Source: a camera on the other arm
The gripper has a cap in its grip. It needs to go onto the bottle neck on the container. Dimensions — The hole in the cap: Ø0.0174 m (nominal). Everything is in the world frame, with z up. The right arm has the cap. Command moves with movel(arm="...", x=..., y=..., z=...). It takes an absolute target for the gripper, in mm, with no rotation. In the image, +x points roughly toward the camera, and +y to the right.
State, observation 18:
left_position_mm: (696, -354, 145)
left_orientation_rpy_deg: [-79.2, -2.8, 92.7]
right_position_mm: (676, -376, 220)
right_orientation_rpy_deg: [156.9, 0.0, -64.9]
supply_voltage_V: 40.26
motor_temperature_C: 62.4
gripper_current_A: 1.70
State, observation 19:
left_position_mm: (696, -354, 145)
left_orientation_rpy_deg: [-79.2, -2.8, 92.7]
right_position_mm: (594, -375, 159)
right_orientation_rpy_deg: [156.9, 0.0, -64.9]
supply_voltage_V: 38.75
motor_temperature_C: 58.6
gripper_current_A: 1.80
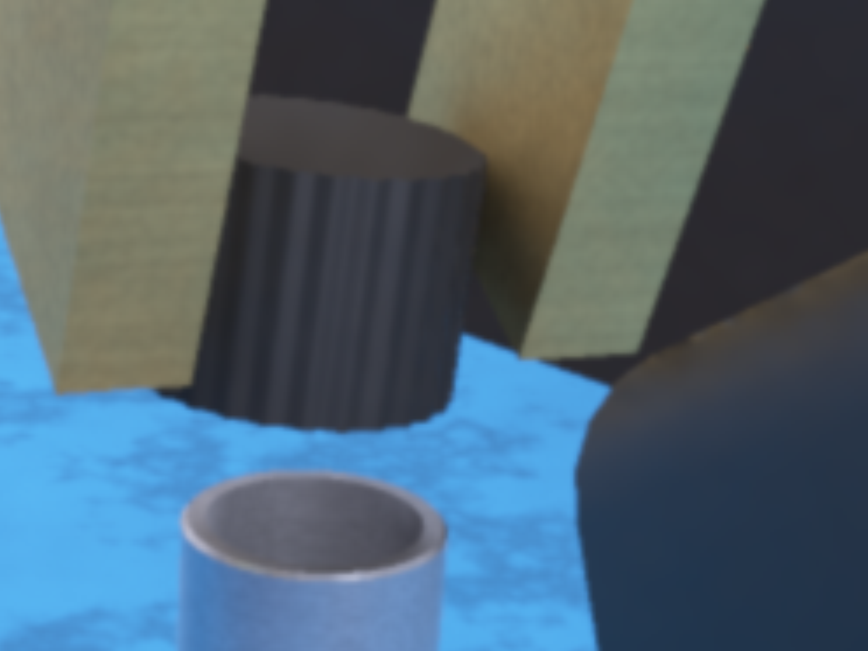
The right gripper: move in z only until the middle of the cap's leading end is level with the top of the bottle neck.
movel(arm="right", x=594, y=-375, z=152)

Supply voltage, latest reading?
38.75 V

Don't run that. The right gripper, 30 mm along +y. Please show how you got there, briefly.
Now at (594, -375, 159)
Move by (0, 30, 0)
x: 594 + 0 = 594
y: -375 + 30 = -345
z: 159 + 0 = 159
=> movel(arm="right", x=594, y=-345, z=159)
